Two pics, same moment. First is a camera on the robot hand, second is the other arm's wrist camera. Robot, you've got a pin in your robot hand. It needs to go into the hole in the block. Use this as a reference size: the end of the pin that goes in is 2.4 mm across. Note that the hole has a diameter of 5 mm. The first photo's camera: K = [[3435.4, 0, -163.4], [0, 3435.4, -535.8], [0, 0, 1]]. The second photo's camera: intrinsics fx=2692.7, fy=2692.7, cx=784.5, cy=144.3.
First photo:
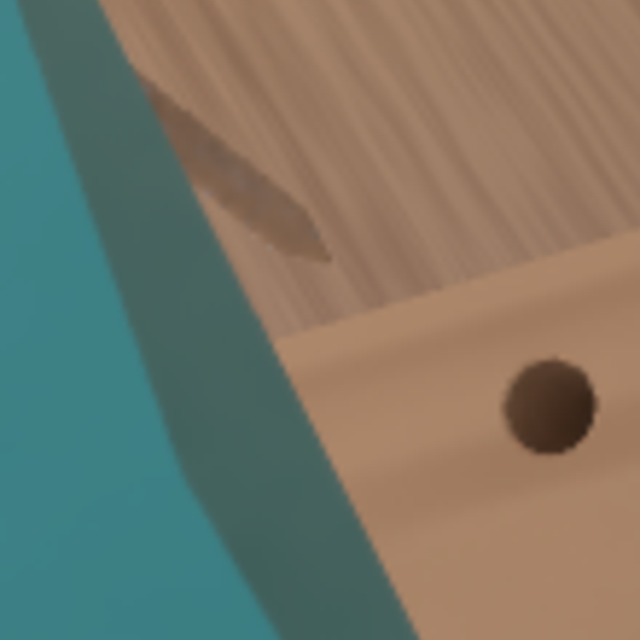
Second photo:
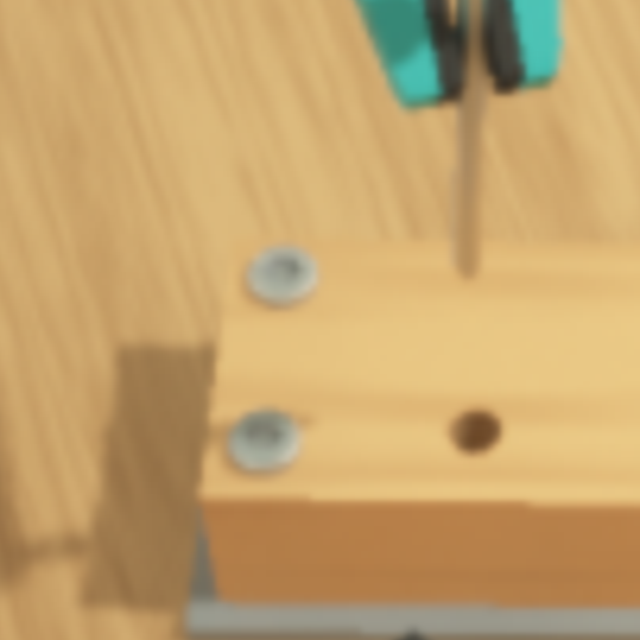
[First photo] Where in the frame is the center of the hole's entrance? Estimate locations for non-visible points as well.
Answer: [549, 405]
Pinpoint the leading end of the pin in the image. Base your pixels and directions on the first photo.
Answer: [328, 260]
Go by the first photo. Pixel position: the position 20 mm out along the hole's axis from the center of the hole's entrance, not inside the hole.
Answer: [382, 309]
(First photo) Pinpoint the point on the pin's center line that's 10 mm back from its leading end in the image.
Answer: [218, 170]
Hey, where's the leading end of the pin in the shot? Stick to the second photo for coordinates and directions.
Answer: [468, 281]
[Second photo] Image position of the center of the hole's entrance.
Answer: [474, 431]
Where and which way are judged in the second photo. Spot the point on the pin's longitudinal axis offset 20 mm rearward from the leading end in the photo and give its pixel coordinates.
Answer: [469, 172]
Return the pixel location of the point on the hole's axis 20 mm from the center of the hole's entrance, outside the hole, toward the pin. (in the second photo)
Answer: [469, 308]
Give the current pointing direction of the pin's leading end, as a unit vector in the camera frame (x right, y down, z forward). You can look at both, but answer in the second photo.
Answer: [-0.11, 0.49, 0.87]
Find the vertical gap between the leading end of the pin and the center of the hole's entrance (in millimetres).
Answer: 25.4
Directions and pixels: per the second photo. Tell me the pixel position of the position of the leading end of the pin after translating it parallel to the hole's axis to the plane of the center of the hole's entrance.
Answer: [474, 439]
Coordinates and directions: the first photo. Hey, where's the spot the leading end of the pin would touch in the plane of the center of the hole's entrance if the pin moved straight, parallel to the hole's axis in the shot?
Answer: [544, 387]
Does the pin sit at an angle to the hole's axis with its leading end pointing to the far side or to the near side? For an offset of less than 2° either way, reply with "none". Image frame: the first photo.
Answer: near side
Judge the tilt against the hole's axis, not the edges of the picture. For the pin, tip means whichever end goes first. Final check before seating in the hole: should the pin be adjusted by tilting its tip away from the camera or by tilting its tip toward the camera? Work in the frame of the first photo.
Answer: It should be adjusted by tilting its tip 8° away from the camera.
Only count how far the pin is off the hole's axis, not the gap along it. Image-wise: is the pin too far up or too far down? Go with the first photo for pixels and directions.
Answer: Too far up
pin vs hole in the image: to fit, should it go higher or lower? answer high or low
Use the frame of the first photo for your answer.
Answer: low
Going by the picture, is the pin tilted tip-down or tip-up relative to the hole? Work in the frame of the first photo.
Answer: tip-down
